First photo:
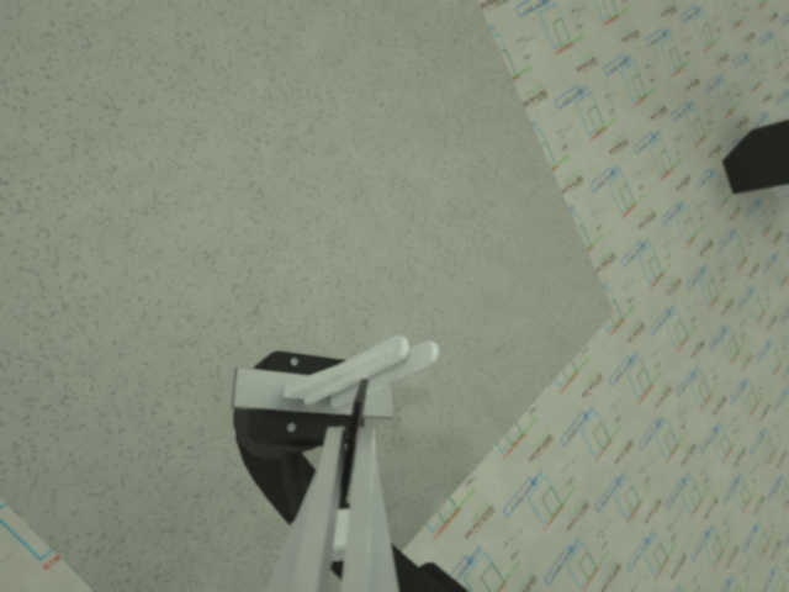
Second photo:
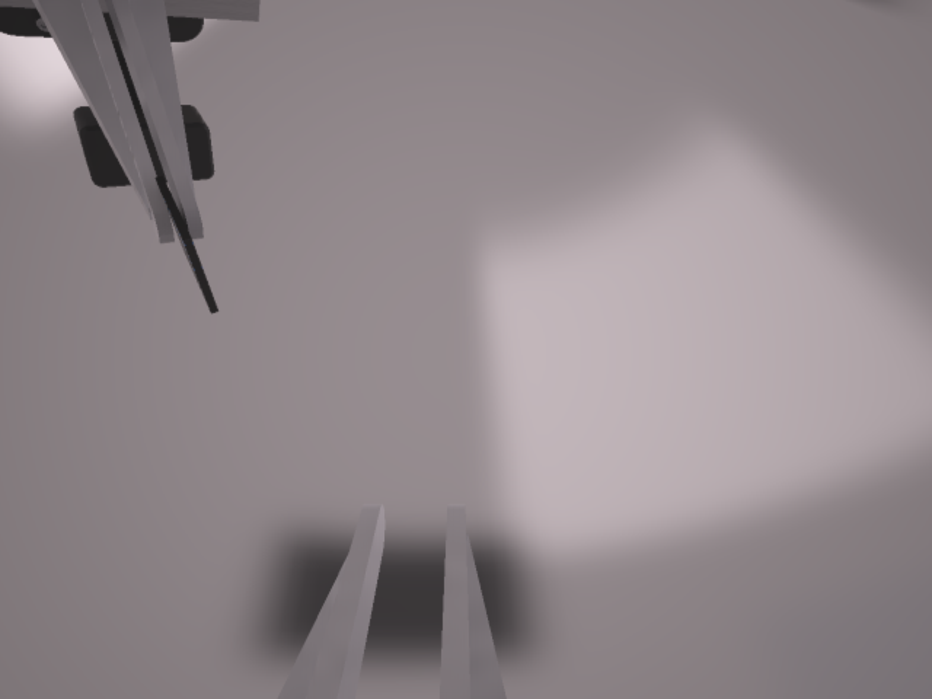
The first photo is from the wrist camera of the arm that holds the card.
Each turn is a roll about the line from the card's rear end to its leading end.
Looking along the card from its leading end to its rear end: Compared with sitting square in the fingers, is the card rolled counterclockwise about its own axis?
Yes
